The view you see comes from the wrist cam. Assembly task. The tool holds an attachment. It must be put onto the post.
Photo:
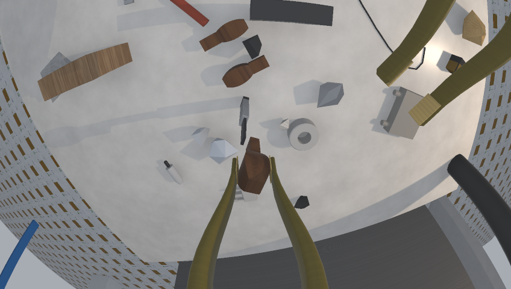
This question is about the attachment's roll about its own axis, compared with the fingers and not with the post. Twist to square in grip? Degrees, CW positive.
-19°
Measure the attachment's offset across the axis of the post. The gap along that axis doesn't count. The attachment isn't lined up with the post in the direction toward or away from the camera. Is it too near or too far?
Too far
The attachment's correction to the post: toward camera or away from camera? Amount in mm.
Toward camera, 3.1 mm.
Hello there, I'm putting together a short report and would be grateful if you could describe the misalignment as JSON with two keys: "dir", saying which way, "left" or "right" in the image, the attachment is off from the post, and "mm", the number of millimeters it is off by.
{"dir": "right", "mm": 7.7}
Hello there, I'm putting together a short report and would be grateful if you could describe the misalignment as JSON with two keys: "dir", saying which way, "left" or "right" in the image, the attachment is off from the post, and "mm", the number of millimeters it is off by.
{"dir": "right", "mm": 7.7}
